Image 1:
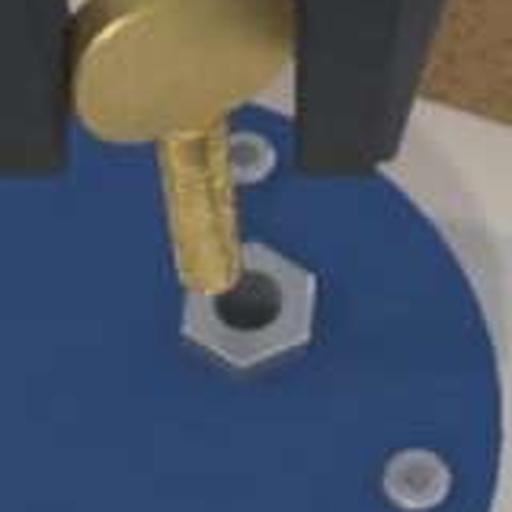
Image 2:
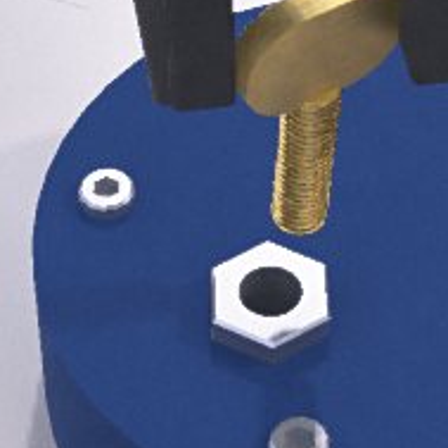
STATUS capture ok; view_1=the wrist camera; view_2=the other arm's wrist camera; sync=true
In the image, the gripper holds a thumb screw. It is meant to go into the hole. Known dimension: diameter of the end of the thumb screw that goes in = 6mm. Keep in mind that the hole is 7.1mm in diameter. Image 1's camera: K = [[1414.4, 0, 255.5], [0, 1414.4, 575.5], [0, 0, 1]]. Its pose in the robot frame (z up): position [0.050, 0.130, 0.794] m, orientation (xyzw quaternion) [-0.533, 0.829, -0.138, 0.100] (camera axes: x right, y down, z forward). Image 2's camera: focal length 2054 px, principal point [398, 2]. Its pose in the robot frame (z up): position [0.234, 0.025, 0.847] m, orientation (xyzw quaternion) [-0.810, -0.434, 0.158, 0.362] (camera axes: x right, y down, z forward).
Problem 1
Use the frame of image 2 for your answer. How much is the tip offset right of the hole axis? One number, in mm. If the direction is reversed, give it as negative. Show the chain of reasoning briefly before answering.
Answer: Tip at [298, 214], hole at [270, 291]
Gap along the axis ≈ 9.5 mm
Pushed straight in, it lands at [296, 270]
Its miss has a component of 25.4 px right
Scale that way ≈ 9.18 px/mm
Offset = 25.4 / 9.18 = 2.8 mm
=> 2.8
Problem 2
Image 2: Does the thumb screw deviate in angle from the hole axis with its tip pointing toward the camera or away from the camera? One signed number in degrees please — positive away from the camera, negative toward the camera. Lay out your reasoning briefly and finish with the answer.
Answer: If it were straight, the thumb screw would be seen about 41° from end-on
It's seen about 37° from end-on
Its rear end leans 41 - 37 = 4° toward the camera, so its tip points away from the camera
=> 4
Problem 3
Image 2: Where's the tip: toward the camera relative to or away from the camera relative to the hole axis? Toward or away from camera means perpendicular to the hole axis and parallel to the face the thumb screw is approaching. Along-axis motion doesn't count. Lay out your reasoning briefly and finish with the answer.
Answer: Image 2: tip at [298, 214], hole at [270, 291]
Image 1: tip at [210, 269], hole at [247, 300]
Let g be the gap along the axis, d the offset away from image 2's camera, and s the offset to the right in image 2
s ≈ 2.8 mm
In image 2 it looks 8.1 mm out along the axis: 0.62 g + 0.78 d - 0.01 s = 8.1
In image 1 it looks 2.9 mm out along the axis: 0.51 g - 0.84 d + 0.18 s = 2.9
Solving: g = 9.5 mm, d = 2.9 mm
=> away
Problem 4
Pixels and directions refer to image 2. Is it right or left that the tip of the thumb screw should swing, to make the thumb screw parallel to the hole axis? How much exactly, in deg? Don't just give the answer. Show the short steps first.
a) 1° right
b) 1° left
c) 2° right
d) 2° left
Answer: Tip at [298, 214]
30 mm back along its center line: [320, 24]
If it were straight, that would be at [306, 9]
The difference has a component of 13.8 px right
At about 10.42 px/mm, that's 13.8 / 10.42 = 1.3 mm
Its rear end leans asin(1.3 / 30) = 2° that way, so its tip points left
=> c
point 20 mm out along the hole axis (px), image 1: [242, 179]
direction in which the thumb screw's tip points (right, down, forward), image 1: [0.05, 0.40, 0.91]
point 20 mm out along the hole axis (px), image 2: [273, 167]
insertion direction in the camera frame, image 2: [-0.06, 0.72, 0.69]
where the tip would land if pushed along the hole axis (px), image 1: [215, 321]
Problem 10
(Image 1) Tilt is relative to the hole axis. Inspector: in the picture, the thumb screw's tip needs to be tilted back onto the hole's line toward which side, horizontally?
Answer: Left
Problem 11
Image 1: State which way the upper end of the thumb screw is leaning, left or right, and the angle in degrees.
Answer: Left, 2 degrees
